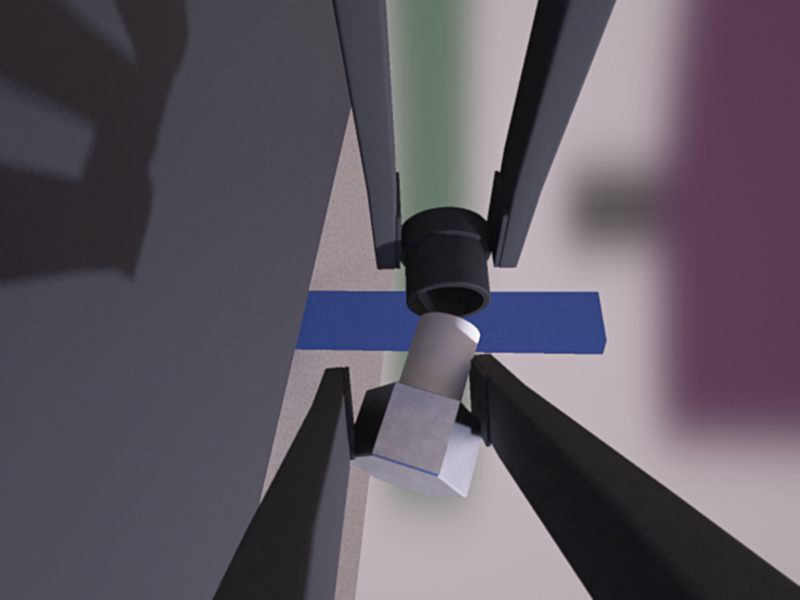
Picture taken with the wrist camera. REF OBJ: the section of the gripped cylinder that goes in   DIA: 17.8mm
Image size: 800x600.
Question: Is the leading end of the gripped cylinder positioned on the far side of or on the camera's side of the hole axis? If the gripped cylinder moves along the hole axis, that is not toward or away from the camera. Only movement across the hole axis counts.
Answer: Far side

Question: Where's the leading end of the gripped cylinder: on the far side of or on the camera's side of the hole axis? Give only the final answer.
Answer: Far side

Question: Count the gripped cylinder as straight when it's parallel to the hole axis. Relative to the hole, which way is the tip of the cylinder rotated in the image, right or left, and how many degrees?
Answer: Right, 18.6 degrees

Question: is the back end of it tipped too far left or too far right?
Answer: left
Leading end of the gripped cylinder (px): (448, 328)
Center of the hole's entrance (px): (448, 302)
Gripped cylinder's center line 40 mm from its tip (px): (408, 462)
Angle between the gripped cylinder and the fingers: 56.8 degrees
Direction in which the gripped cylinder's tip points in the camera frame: [0.30, -0.85, 0.42]
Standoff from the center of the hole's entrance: 6 mm
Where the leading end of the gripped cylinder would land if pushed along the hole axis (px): (447, 308)
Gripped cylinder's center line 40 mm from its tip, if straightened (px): (458, 469)
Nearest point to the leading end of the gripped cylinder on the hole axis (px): (449, 323)
